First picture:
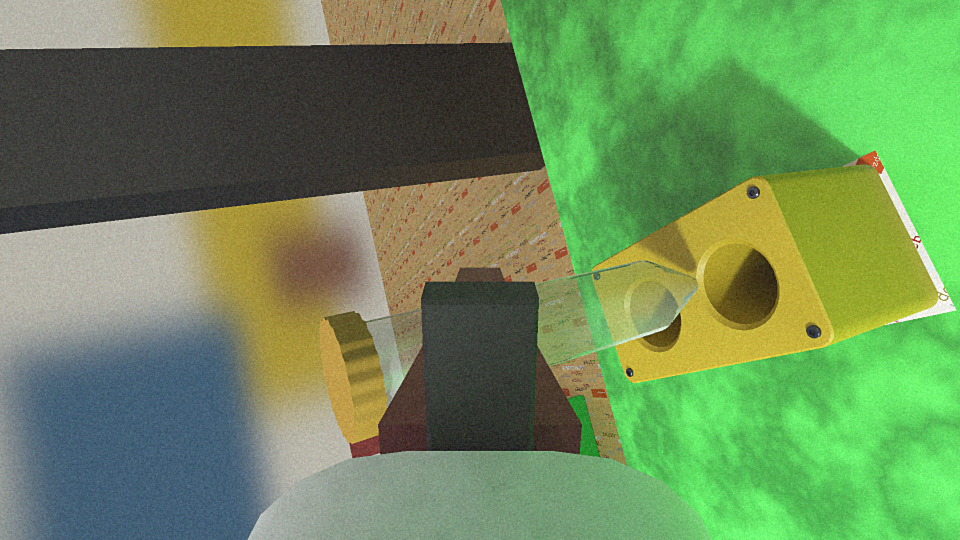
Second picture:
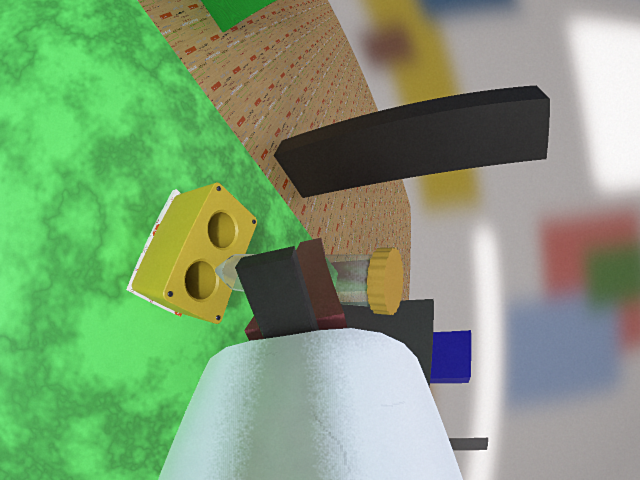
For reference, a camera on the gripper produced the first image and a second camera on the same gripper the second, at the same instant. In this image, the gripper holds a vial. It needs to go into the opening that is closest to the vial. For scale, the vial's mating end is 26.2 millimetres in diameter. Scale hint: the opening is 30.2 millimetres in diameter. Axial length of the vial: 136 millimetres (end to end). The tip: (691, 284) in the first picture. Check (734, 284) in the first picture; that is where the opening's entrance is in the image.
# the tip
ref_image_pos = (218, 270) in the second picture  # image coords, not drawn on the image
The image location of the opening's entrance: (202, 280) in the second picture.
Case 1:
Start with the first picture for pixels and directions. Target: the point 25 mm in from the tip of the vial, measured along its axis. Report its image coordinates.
(644, 296)
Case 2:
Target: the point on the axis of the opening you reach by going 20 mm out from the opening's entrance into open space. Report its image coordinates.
(696, 294)
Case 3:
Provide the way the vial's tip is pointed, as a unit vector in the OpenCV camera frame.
[0.87, -0.17, 0.47]
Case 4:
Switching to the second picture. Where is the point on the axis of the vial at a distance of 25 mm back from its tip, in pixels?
(238, 272)
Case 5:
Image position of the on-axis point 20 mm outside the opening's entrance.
(218, 282)
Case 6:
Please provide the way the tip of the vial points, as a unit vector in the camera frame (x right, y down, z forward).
[-0.84, 0.03, 0.54]
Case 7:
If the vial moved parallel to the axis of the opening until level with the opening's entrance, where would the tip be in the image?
(212, 270)
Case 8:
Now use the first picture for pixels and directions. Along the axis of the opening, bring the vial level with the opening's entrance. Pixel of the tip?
(705, 280)
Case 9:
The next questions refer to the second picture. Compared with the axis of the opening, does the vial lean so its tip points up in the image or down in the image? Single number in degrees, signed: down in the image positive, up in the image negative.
-1
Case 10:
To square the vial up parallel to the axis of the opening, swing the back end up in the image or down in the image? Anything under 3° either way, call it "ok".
ok
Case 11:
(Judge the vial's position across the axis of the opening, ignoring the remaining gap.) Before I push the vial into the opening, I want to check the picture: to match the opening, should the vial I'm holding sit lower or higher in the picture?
lower
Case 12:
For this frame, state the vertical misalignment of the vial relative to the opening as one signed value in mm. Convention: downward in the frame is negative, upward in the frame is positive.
+8.8 mm
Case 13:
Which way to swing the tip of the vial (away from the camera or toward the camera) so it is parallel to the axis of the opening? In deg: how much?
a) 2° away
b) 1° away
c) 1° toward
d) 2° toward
d
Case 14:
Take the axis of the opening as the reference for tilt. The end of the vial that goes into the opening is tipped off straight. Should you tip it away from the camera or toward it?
toward
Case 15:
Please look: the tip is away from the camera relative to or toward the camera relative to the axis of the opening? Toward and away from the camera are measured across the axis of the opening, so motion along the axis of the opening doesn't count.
away
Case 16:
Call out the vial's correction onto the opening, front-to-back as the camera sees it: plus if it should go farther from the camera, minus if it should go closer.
-9.0 mm
